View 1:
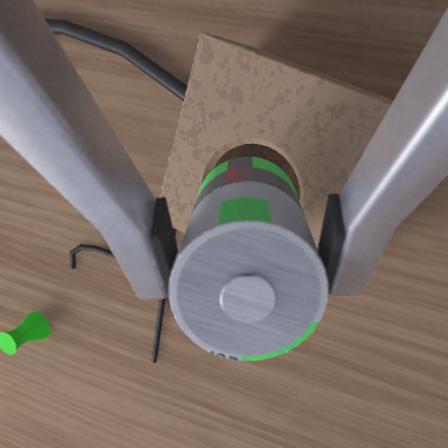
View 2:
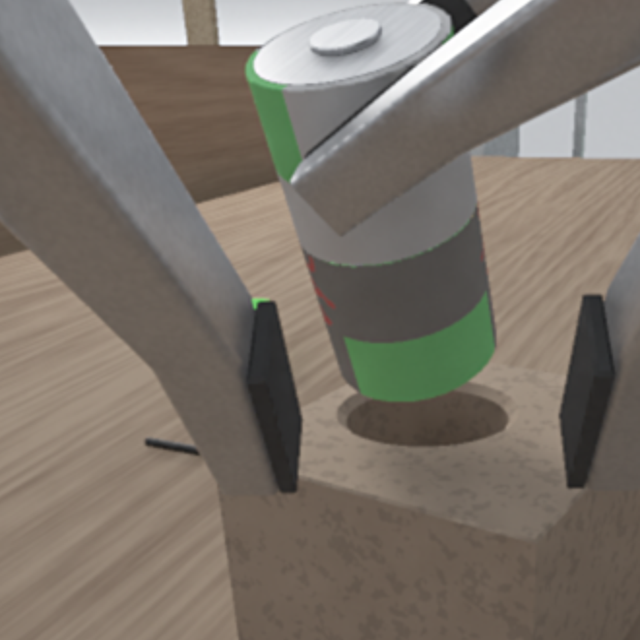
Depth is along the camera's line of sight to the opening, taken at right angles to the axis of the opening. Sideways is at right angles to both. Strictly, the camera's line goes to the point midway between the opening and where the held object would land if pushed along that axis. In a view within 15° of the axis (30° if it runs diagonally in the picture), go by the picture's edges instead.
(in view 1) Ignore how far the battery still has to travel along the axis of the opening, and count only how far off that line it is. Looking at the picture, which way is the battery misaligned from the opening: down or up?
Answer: Down
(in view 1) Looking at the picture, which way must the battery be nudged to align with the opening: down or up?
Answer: Up
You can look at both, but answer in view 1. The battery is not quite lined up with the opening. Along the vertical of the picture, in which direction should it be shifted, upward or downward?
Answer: Upward
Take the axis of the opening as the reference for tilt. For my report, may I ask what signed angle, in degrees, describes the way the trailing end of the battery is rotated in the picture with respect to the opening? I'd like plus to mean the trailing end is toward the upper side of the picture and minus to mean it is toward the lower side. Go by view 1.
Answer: -15°
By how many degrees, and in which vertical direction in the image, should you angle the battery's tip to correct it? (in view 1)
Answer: 15° down
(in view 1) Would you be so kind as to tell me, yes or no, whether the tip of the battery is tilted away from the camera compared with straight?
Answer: Yes
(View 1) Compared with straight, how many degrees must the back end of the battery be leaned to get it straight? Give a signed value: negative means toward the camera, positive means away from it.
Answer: +16°
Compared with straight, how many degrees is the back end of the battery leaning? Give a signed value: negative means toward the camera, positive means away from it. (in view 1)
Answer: -16°
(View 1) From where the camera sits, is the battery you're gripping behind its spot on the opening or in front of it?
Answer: In front
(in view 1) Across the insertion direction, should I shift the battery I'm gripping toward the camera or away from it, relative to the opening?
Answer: I should shift it away from the camera.
